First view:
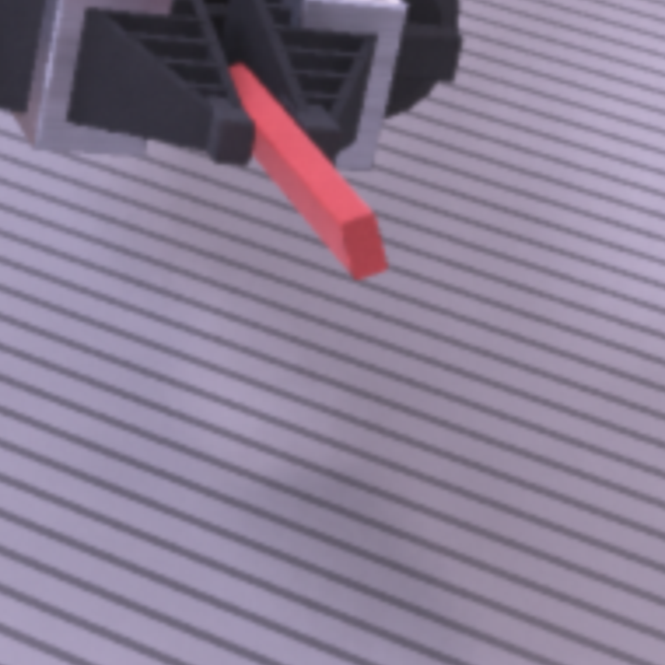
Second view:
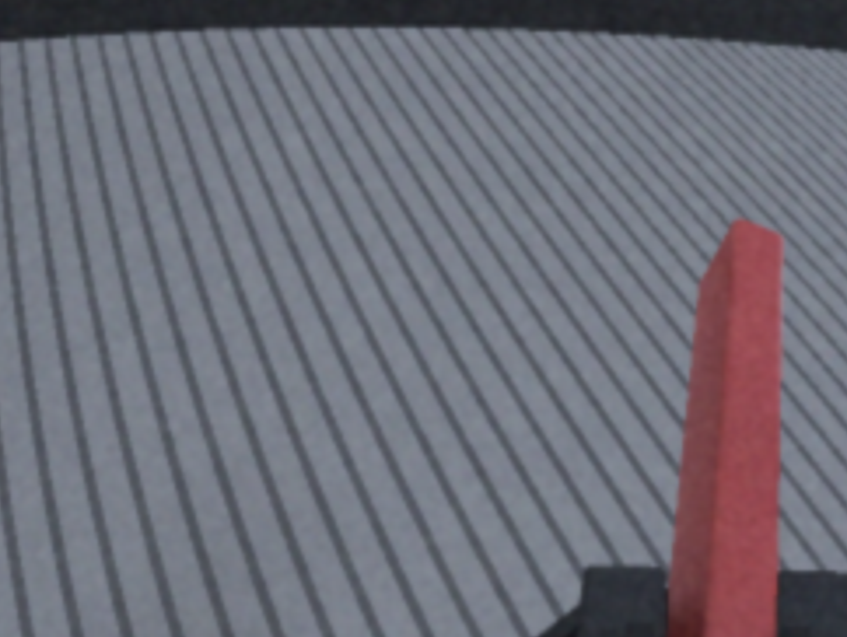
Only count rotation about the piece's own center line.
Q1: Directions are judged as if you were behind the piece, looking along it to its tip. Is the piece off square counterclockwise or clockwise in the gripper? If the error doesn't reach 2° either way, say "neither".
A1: clockwise
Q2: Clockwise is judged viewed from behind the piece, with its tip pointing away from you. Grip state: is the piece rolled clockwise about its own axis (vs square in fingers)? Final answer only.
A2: yes
